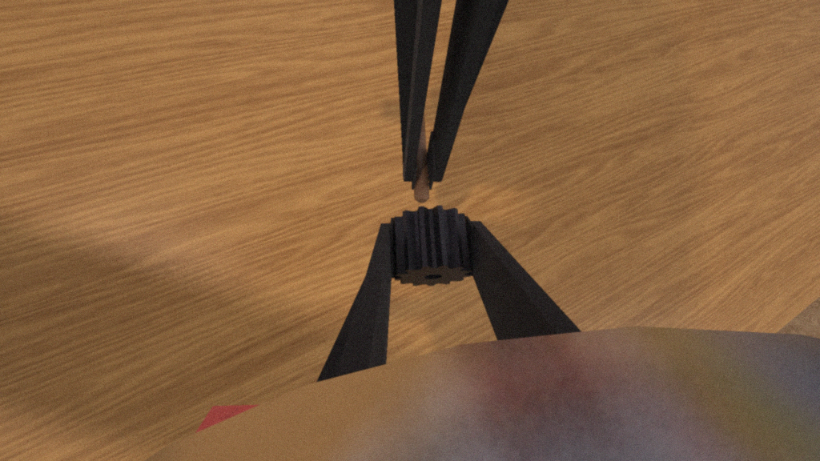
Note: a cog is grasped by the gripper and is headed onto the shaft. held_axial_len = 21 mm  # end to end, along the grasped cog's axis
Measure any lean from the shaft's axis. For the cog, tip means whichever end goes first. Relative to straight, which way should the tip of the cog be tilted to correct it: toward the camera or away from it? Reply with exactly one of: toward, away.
away
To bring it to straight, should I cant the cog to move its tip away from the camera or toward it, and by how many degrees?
Tip away from the camera, 2.2°
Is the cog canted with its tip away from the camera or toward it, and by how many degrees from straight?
Tip toward the camera, 2.2°
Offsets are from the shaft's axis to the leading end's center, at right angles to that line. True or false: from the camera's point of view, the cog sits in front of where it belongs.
True
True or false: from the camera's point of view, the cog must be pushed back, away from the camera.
True
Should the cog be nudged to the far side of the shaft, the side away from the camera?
Yes
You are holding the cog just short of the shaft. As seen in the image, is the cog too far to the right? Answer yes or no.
Yes
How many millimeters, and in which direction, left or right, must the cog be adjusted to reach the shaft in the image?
2.1 mm, left
